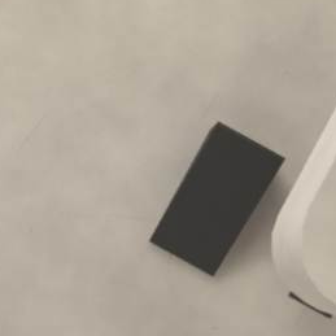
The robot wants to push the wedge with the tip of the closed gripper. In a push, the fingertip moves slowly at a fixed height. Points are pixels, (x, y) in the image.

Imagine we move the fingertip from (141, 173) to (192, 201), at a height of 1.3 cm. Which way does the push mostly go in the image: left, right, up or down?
right

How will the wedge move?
It slides, and turns counterclockwise by about 15° (seen from above).
